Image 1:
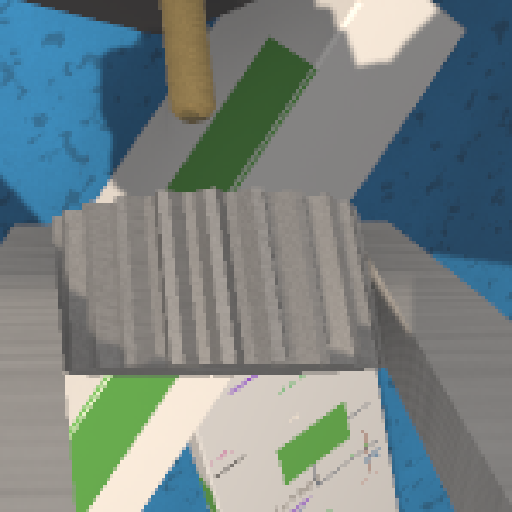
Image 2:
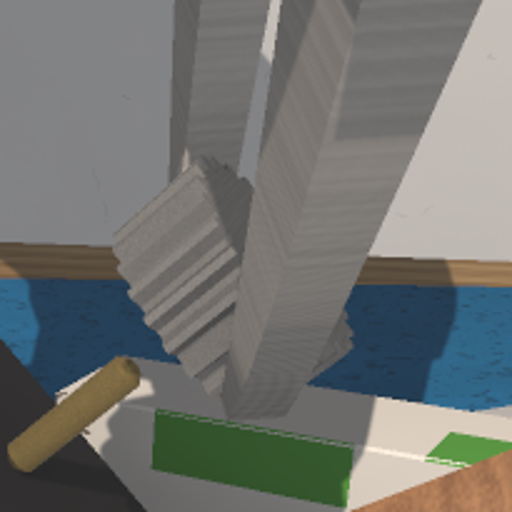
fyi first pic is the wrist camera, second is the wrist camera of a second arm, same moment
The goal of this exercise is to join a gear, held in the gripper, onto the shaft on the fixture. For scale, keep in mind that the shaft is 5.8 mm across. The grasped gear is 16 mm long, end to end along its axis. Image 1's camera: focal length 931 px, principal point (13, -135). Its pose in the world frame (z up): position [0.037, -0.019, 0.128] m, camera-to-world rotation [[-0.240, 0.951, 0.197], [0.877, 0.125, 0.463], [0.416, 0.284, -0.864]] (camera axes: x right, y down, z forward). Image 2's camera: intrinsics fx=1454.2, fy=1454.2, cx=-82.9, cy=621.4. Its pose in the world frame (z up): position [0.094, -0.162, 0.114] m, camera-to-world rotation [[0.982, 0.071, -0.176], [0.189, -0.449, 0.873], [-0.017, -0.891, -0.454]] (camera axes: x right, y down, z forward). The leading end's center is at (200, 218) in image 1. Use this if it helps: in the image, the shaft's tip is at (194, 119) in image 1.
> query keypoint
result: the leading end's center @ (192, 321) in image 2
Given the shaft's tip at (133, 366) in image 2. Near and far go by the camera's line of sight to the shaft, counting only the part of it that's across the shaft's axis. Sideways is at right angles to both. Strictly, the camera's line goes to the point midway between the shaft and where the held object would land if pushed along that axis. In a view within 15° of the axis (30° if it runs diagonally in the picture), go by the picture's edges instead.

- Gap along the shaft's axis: 11.8 mm
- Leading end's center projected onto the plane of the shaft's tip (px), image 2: (133, 368)
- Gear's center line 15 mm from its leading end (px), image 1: (215, 361)
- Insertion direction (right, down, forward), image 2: [-0.67, 0.51, 0.54]
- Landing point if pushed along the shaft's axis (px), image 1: (190, 119)
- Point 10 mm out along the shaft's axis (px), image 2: (183, 327)
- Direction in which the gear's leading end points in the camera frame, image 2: [-0.67, 0.51, 0.54]
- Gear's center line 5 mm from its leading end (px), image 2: (218, 300)
